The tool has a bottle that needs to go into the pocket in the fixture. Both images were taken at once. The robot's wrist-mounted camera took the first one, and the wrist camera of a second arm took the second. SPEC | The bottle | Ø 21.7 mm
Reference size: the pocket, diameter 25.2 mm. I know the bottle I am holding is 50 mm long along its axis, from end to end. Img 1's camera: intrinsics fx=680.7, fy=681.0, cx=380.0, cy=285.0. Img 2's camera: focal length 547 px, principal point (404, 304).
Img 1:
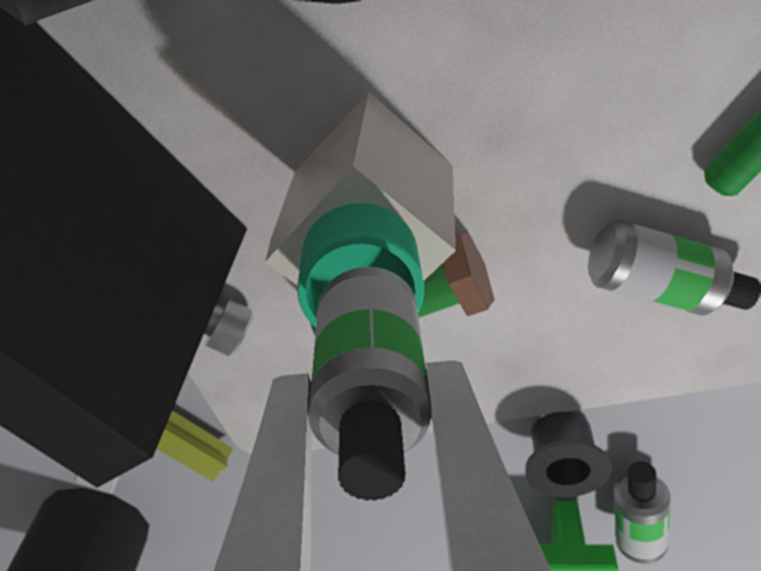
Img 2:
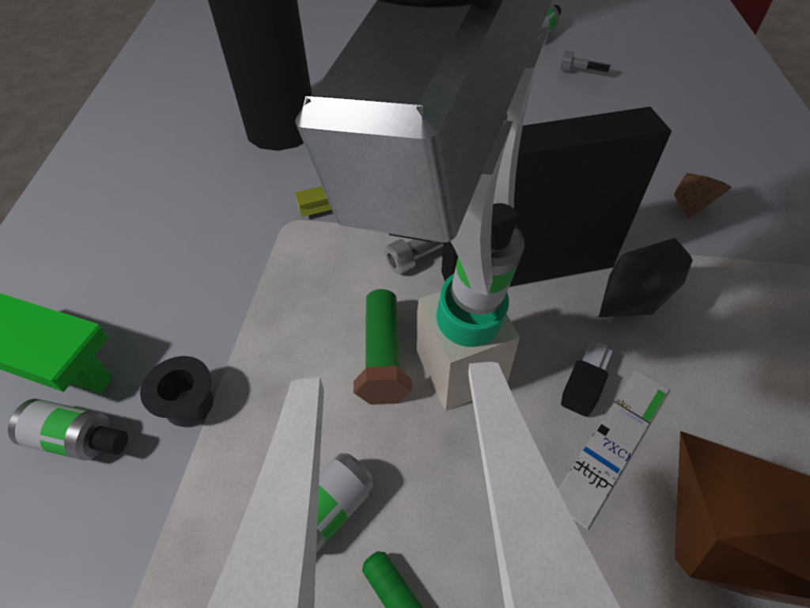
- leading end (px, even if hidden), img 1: (367, 305)
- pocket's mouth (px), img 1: (360, 292)
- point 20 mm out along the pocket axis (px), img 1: (361, 344)
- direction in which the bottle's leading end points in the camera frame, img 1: [-0.03, -0.52, 0.86]
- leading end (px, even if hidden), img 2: (477, 293)
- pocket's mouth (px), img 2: (474, 297)
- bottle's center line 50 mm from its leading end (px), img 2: (501, 216)
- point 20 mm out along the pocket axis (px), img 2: (482, 272)
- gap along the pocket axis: 6.1 mm
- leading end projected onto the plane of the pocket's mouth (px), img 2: (474, 301)
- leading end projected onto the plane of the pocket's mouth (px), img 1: (366, 290)
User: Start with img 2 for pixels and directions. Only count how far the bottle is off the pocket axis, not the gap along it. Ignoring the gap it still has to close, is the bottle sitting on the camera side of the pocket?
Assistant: Yes
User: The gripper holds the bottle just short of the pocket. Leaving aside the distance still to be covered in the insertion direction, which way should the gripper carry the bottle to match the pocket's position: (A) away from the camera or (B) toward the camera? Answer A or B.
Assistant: A
